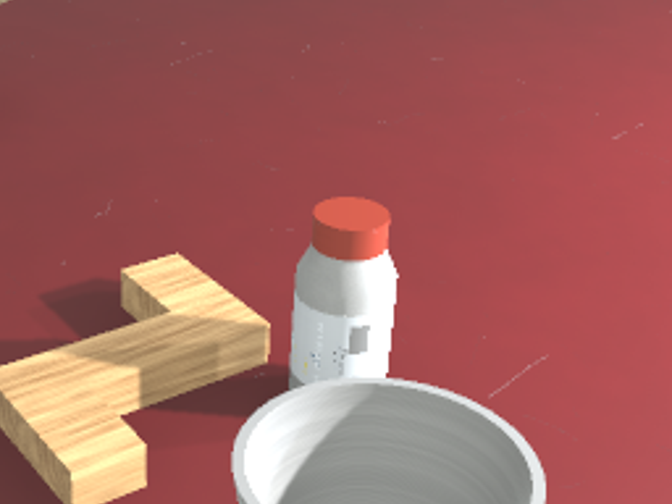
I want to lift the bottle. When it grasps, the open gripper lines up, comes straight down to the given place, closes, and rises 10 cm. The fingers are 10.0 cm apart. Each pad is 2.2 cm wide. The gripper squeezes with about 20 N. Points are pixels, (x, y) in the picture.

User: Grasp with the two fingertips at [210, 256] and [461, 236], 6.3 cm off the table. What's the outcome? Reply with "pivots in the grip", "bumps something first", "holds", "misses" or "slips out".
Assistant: holds
